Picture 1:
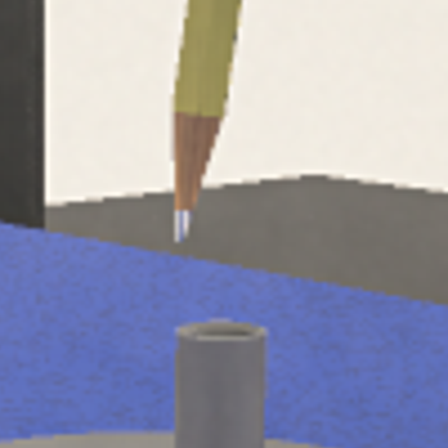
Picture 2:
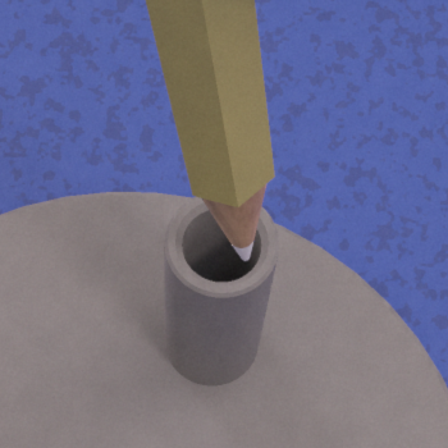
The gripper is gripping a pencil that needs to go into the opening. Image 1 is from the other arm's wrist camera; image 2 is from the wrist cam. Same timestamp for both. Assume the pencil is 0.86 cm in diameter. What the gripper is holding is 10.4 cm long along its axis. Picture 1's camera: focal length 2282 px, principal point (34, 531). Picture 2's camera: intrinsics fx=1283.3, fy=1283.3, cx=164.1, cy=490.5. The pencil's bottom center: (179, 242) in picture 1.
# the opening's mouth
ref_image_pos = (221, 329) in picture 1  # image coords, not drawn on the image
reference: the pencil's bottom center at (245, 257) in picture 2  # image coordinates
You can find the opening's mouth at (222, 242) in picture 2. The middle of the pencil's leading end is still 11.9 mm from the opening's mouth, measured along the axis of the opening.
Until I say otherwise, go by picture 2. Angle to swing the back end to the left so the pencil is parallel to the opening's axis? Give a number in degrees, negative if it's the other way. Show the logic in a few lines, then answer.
Bottom at (245, 257)
30 mm back along its center line: (215, 89)
If it were straight, that would be at (268, 105)
The difference has a component of 54.9 px to the left
At about 12.56 px/mm, that's 54.9 / 12.56 = 4.4 mm
Its back end leans asin(4.4 / 30) = 8° that way, so its bottom points to the right
=> -8
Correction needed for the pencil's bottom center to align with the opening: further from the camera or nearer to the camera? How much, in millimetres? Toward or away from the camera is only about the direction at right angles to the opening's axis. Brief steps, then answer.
Picture 2: bottom at (245, 257), opening at (222, 242)
Picture 1: bottom at (179, 242), opening at (221, 329)
Let g be the gap along the axis, d the offset away from picture 2's camera, and s the offset to the right in picture 2
s ≈ 2.7 mm
In picture 2 it looks -1.2 mm out along the axis: 0.41 g + 0.91 d - 0.02 s = -1.2
In picture 1 it looks 12.3 mm out along the axis: 0.98 g - 0.15 d - 0.12 s = 12.3
Solving: g = 11.9 mm, d = -6.6 mm
=> further, 6.6 mm
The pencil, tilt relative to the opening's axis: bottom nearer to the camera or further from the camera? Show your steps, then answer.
Bottom at (245, 257)
30 mm back along its center line: (215, 89)
If it were straight, that would be at (268, 105)
The difference has a component of 11.7 px further from the camera
At about 11.38 px/mm, that's 11.7 / 11.38 = 1.0 mm
Its back end leans asin(1.0 / 30) = 2° that way, so its bottom points nearer to the camera
=> nearer
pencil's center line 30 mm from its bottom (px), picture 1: (210, 28)
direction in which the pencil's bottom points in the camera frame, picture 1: [-0.13, 0.97, 0.22]
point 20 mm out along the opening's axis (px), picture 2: (231, 157)
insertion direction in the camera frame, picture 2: [0.00, 0.22, 0.97]
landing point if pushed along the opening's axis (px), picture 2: (238, 299)
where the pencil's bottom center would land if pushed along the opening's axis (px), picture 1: (178, 324)
